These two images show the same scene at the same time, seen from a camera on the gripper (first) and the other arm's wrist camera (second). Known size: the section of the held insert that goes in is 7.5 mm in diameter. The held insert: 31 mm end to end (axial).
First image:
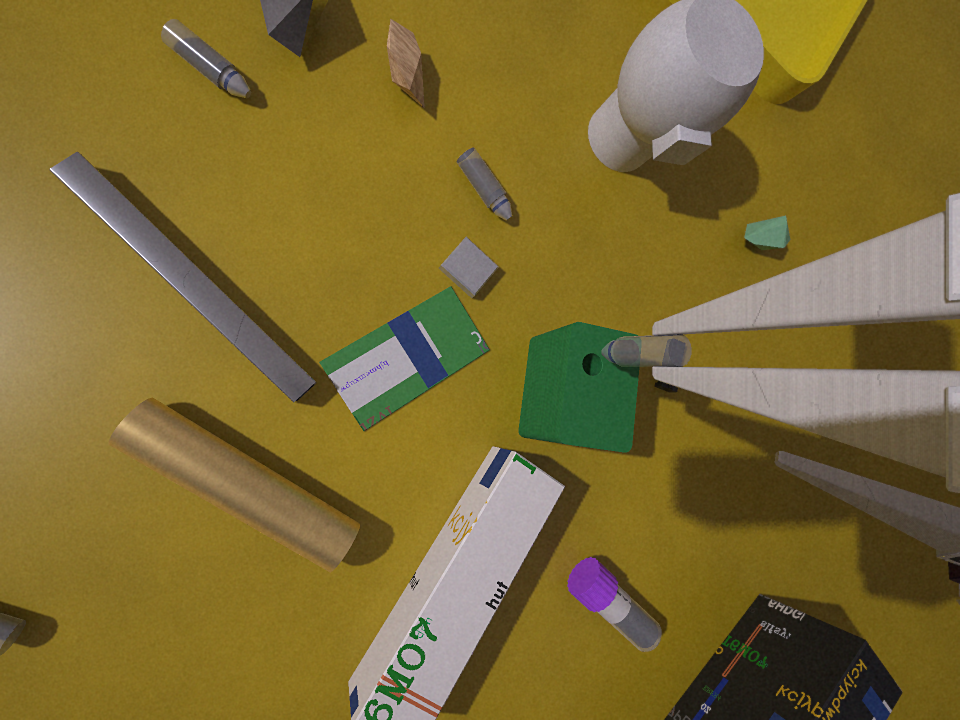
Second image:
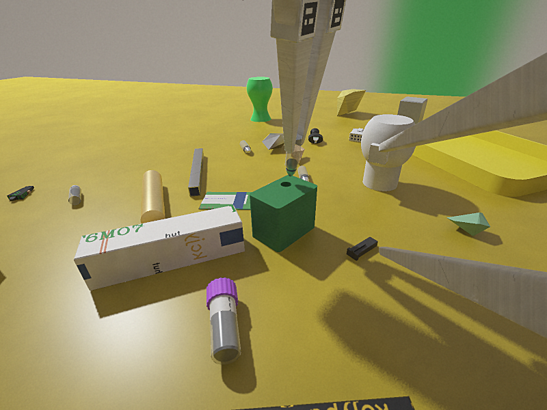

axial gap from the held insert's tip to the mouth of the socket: 5.9 mm
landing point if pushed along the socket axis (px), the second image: (290, 182)
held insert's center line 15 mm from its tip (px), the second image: (292, 157)
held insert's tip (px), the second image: (290, 175)
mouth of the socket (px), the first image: (592, 364)

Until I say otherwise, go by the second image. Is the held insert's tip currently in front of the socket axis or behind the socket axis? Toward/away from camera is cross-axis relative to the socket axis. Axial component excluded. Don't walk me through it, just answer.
behind

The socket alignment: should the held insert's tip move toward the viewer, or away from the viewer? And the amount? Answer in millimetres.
toward, 2.5 mm
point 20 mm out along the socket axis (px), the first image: (627, 358)

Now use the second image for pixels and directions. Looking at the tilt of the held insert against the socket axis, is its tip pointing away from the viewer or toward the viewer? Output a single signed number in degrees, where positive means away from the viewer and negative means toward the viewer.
9

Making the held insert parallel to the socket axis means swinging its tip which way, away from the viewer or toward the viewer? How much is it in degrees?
toward, 9 deg
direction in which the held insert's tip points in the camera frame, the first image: [-0.44, 0.00, 0.90]
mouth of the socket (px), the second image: (286, 184)

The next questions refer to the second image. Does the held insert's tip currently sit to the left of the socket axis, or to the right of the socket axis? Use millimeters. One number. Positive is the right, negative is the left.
3.0

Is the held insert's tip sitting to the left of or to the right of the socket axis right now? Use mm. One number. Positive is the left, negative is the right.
-3.0
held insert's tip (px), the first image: (604, 352)
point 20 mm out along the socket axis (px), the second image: (286, 158)
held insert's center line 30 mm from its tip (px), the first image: (678, 350)
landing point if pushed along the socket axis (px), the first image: (595, 353)
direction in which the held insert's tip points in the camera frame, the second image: [-0.06, 0.75, 0.66]

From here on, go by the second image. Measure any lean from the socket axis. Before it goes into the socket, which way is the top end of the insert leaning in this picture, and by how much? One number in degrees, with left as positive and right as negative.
-5°

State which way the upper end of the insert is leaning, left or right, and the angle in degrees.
Right, 5 degrees
